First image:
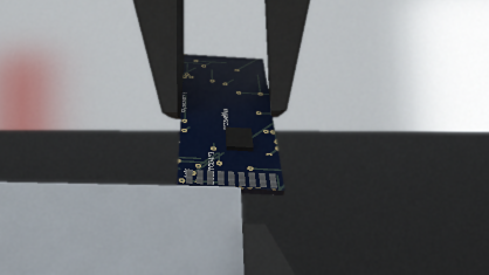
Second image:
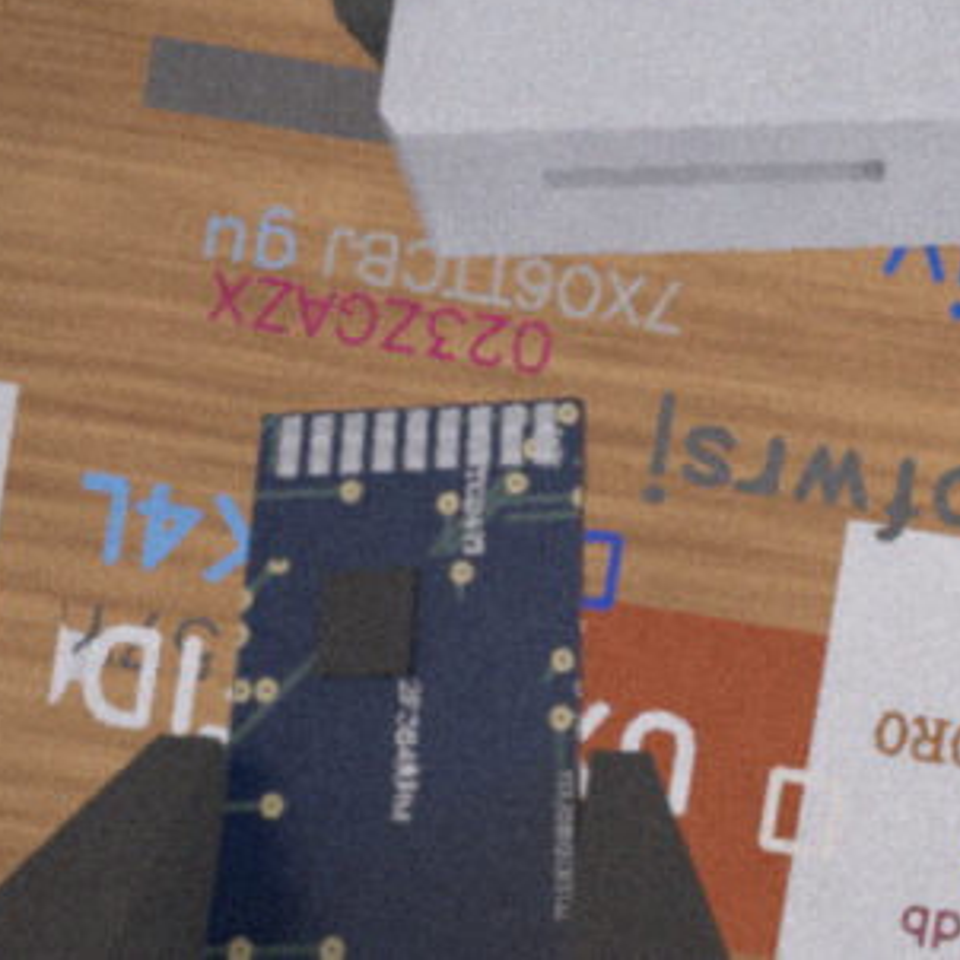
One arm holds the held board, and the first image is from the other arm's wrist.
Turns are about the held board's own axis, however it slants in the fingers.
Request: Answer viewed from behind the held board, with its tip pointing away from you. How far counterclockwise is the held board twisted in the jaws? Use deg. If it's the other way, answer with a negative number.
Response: 8
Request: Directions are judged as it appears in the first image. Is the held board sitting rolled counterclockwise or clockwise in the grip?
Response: Clockwise
